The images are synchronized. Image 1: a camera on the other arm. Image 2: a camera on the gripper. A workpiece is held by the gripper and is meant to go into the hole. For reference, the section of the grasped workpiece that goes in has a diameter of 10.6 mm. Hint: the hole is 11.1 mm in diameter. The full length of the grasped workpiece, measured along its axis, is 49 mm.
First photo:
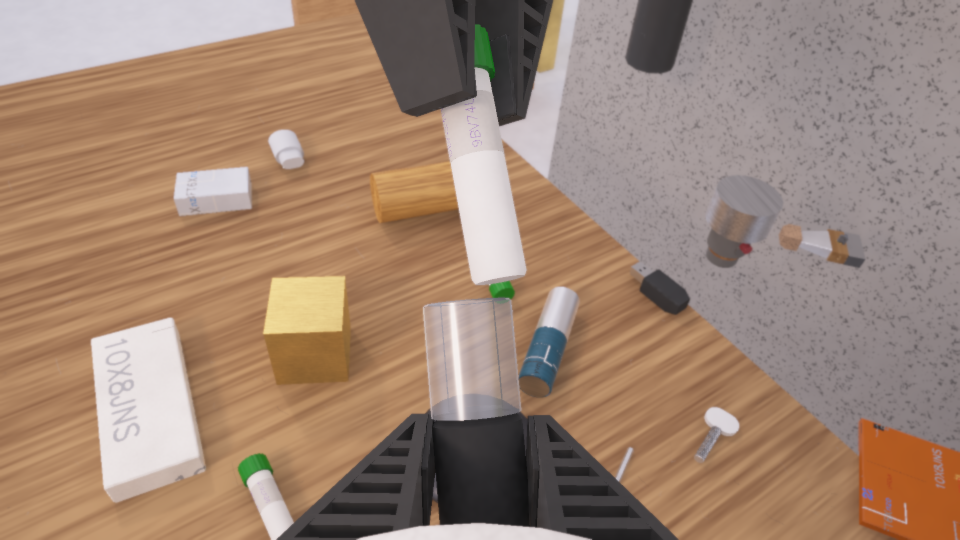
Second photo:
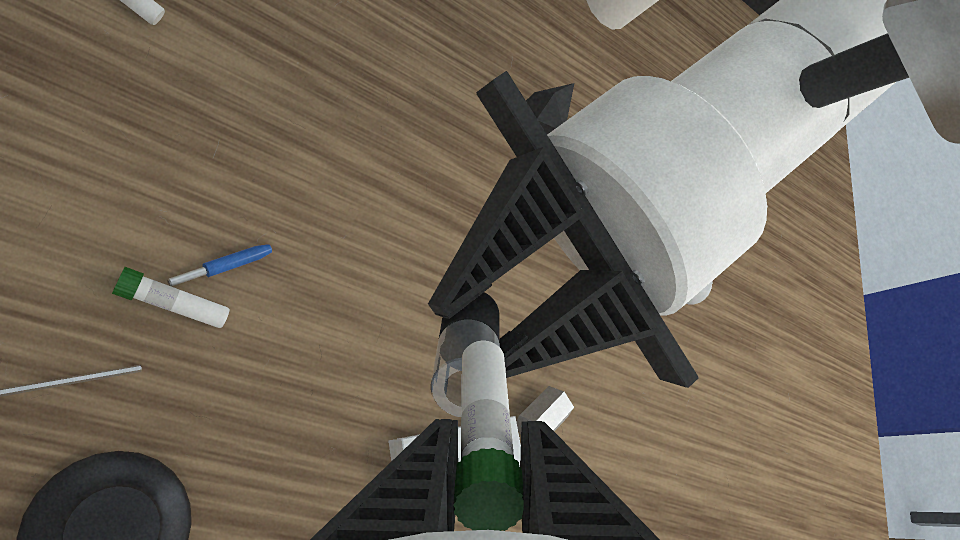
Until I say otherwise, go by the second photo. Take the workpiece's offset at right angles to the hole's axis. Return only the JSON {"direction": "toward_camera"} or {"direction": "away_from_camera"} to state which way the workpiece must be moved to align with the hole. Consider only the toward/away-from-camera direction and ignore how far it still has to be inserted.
{"direction": "away_from_camera"}

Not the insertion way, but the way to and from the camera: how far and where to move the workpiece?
12 mm farther from the camera

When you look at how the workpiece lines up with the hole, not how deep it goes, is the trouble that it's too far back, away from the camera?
No

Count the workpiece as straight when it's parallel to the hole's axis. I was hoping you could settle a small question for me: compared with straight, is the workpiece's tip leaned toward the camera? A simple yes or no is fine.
Yes

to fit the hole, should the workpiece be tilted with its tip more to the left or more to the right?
right

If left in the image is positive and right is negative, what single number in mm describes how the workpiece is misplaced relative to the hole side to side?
-4 mm
